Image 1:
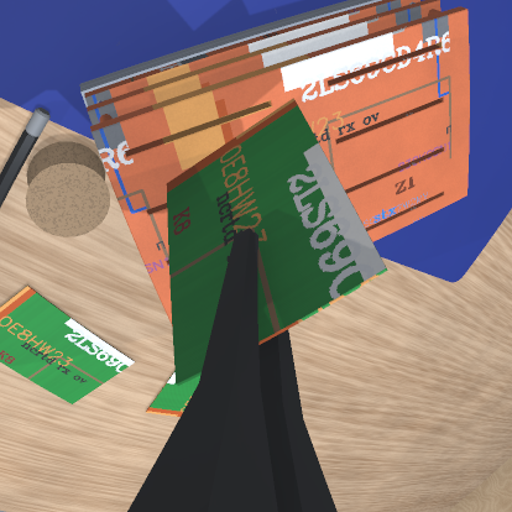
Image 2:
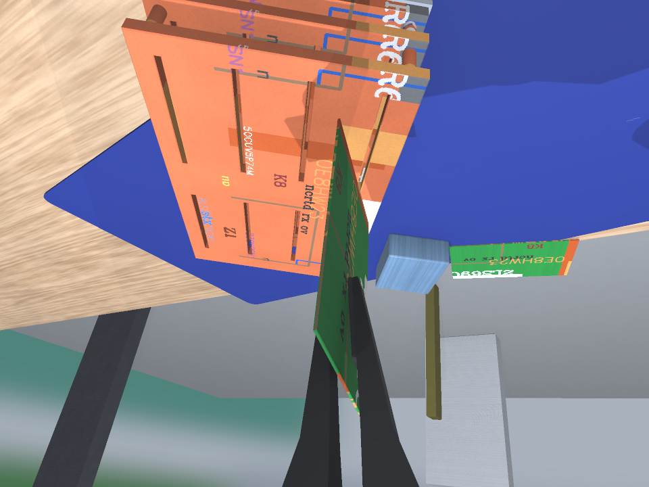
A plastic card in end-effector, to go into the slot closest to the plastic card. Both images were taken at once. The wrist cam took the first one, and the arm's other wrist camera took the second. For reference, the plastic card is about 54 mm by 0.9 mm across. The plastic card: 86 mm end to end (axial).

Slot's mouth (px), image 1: (200, 128)
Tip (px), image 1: (229, 142)
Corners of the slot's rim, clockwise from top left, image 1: (125, 151), (270, 100), (271, 106), (127, 157)
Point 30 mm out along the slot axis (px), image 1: (226, 166)
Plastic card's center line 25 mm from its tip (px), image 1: (238, 181)
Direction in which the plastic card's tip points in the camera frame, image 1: [-0.16, -0.44, 0.88]
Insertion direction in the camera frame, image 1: [-0.36, -0.38, 0.86]
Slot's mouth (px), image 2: (370, 149)
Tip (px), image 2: (355, 176)
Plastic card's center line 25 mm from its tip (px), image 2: (352, 221)
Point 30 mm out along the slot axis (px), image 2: (365, 212)
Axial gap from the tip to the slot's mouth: 9.0 mm
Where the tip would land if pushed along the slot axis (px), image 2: (356, 159)
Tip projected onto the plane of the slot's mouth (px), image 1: (221, 132)

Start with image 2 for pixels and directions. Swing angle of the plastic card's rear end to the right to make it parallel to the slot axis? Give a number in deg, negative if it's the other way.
-1

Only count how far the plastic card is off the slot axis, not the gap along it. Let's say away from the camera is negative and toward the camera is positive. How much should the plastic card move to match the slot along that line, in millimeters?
+6.4 mm

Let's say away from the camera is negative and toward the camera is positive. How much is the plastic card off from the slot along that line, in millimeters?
-6.4 mm

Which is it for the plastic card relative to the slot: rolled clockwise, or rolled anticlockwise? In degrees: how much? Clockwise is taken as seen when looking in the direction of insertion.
23° anticlockwise

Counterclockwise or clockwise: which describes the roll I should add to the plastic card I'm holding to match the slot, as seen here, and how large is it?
Clockwise, 23°.

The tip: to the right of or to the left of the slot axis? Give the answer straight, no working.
Left

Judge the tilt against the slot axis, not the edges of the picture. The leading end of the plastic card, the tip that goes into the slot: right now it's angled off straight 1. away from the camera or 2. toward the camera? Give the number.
1

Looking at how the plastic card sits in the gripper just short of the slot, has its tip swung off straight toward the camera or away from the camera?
Its tip has swung 12° away from the camera.

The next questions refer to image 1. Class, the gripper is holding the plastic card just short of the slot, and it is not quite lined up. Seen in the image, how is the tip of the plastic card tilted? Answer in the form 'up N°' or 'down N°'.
up 2°

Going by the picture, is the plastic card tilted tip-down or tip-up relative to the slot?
tip-up

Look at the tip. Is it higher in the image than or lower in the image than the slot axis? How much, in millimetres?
2.8 mm lower

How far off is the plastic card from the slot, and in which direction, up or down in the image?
2.8 mm down
